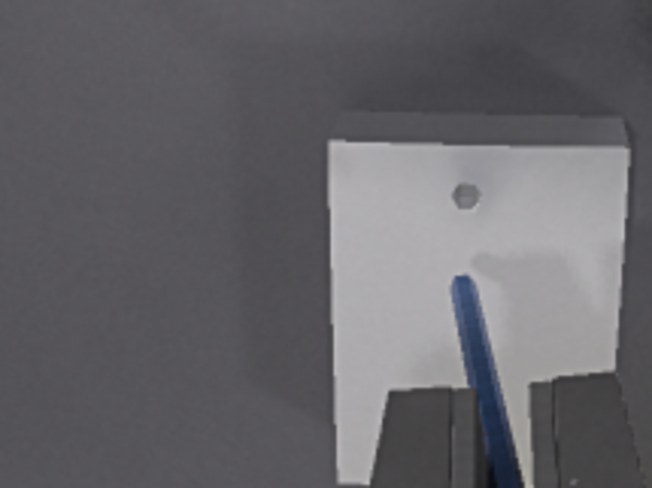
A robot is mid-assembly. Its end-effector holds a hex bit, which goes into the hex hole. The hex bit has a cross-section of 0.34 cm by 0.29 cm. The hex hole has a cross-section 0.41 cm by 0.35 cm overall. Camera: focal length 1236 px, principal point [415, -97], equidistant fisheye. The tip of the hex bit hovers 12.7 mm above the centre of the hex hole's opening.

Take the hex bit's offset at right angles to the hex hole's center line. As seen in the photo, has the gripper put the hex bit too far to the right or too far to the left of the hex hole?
It has put it too far to the right.

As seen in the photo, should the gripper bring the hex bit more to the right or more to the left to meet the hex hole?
It should bring it more to the left.

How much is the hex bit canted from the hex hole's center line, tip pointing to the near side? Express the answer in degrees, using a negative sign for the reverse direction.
-4.4

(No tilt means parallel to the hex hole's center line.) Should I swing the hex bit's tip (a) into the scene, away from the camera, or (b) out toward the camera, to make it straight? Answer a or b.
b

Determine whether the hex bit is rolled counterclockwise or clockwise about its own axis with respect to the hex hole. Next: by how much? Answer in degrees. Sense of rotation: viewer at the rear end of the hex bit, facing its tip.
Hard to tell from this view: probably between 1.0° clockwise and 30.0° counterclockwise. I'd look again from closer, or from another side.

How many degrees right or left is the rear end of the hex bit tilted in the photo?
6.9° right.

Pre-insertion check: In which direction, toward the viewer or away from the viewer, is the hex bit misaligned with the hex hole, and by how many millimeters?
Away from the viewer, 6.7 mm

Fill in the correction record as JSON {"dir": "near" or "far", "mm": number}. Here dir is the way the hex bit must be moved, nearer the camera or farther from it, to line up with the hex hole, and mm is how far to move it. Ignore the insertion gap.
{"dir": "near", "mm": 6.7}

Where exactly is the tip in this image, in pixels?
[462, 285]

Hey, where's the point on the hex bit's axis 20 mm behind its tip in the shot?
[477, 355]

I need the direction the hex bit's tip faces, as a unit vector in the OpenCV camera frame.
[-0.05, -0.10, 0.99]

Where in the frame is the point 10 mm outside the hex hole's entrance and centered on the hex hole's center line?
[463, 228]

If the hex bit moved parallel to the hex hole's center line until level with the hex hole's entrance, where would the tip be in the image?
[466, 242]

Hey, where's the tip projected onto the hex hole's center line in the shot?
[462, 236]

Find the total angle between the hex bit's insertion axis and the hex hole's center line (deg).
8.2
